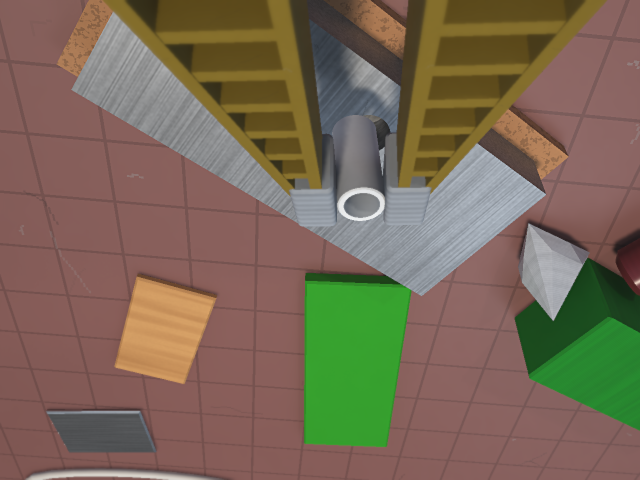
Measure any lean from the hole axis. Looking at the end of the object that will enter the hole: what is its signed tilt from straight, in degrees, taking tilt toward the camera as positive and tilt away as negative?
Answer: 10°

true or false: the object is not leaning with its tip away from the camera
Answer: true

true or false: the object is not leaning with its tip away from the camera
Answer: true

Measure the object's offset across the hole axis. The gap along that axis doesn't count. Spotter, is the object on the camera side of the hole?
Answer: Yes

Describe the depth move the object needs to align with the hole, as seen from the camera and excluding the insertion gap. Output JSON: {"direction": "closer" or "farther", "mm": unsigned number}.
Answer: {"direction": "farther", "mm": 7.2}

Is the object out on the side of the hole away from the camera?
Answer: No

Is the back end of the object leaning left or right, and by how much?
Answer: Right, 4°

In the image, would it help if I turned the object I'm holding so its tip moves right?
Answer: Yes

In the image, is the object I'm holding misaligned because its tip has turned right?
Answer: No

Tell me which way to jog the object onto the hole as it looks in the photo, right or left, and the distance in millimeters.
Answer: Right, 2.8 millimeters
